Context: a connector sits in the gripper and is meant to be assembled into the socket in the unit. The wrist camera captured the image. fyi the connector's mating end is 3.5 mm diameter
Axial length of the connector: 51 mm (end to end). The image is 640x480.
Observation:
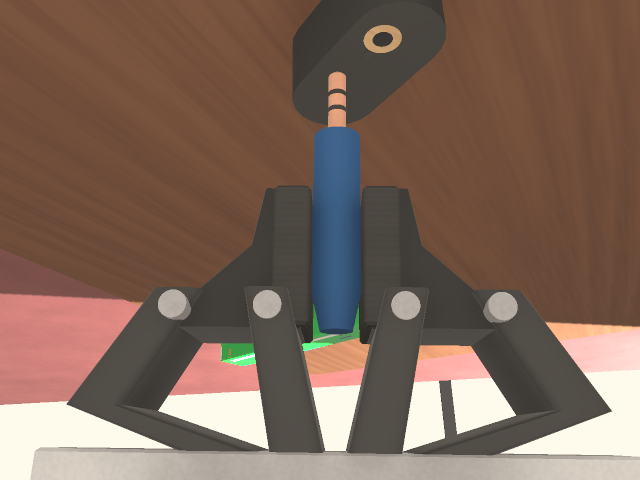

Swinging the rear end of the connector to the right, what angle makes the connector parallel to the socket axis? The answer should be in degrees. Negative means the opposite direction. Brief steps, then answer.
Tip at x=337, y=75
50 mm back along its center line: x=336, y=323
If it were straight, that would be at x=348, y=313
The difference has a component of 14.8 px to the left
At about 5.92 px/mm, that's 14.8 / 5.92 = 2.5 mm
Its rear end leans asin(2.5 / 50) = 3° that way, so its tip points to the right
Answer: 3

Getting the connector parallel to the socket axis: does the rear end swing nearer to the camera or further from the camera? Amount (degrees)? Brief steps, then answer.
If it were straight, the connector would be seen about 49° from end-on
It's seen about 56° from end-on
Its rear end leans 56 - 49 = 7° further from the camera, so its tip points nearer to the camera
Answer: Nearer, 7°
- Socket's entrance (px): x=382, y=39
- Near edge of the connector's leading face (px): x=336, y=71
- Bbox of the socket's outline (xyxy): [372, 31, 392, 46]
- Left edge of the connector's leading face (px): x=331, y=75
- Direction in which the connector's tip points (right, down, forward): [0.01, -0.95, 0.32]
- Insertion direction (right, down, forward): [-0.02, -0.90, 0.43]
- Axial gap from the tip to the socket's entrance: 8.4 mm
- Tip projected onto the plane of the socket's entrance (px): x=335, y=43
